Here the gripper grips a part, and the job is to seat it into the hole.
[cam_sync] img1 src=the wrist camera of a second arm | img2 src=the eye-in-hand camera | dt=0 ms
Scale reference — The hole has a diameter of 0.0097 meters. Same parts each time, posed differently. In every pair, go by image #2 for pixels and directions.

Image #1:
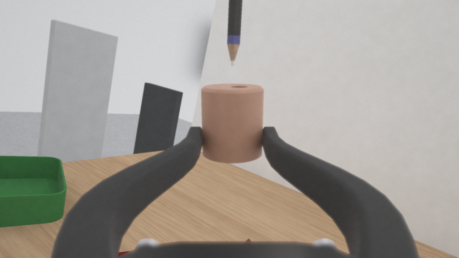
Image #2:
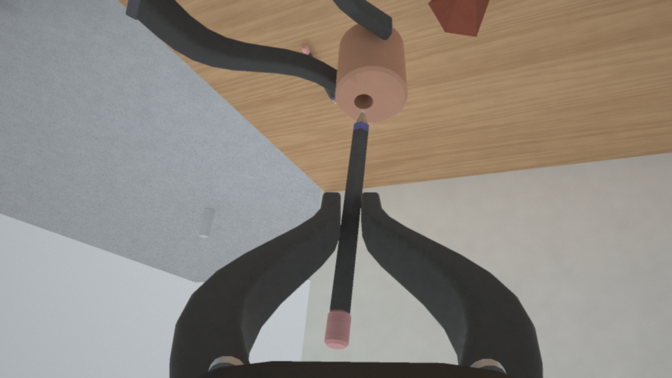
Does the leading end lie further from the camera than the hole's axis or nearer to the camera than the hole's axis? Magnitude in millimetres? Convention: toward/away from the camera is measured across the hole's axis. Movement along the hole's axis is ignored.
Nearer, 4.8 mm
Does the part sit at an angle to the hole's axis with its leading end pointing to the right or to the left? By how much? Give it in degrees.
Right, 4 deg
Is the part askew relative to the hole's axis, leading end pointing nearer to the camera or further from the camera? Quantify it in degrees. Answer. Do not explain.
Nearer, 1 deg

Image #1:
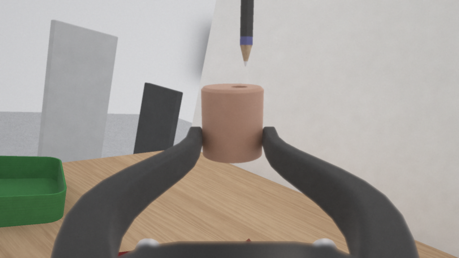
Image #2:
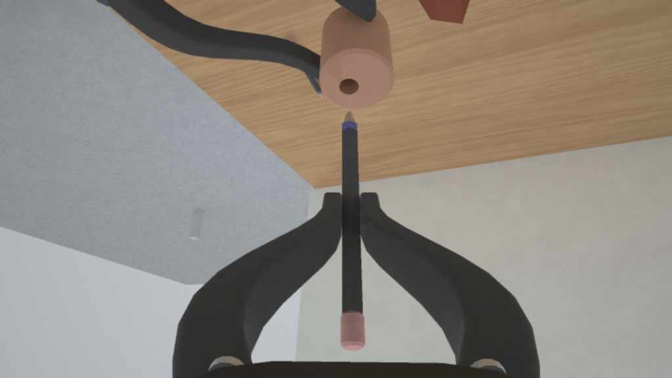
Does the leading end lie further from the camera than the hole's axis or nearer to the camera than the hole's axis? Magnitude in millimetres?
Further, 4.3 mm
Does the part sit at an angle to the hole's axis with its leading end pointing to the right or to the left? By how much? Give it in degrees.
0 deg
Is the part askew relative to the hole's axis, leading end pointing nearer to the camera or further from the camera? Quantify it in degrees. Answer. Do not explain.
Nearer, 1 deg

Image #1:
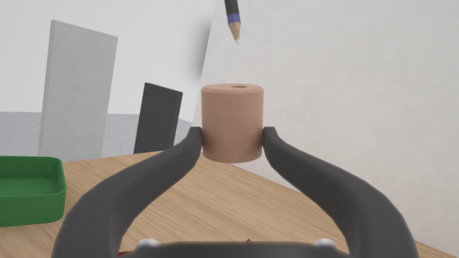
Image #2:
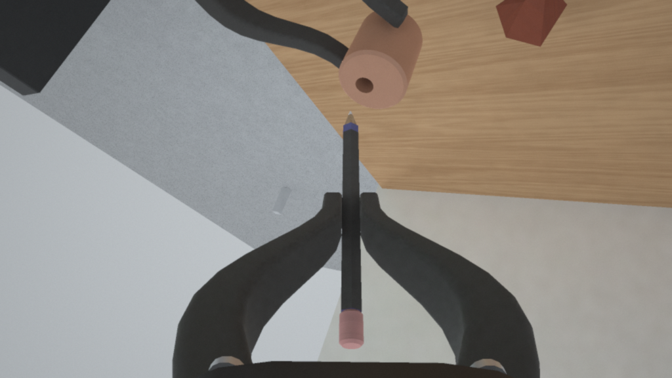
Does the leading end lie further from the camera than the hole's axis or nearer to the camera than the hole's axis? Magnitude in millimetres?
Nearer, 1.1 mm
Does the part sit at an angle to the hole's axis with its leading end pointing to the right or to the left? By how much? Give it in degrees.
Left, 16 deg
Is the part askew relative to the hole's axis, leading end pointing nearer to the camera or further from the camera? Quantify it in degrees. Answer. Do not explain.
Further, 6 deg

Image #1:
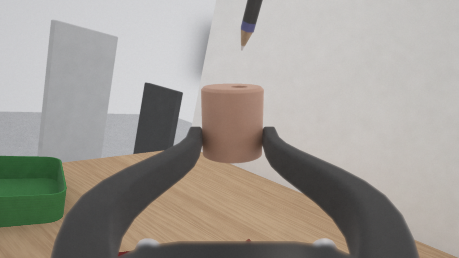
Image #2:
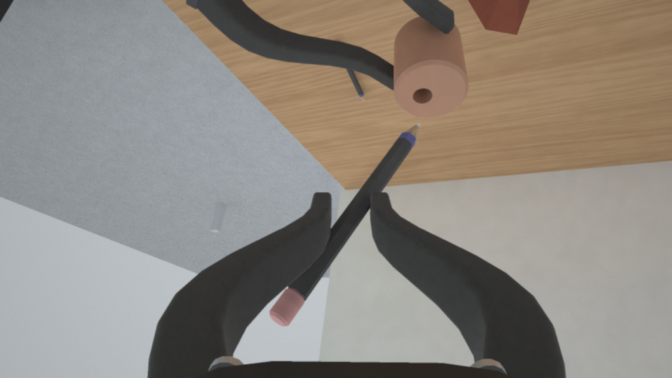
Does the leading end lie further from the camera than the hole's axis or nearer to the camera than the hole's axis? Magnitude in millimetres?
Nearer, 0.5 mm
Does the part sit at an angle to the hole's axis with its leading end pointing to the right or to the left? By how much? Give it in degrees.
Right, 26 deg
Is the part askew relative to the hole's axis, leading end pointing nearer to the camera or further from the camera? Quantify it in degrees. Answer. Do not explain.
Further, 6 deg
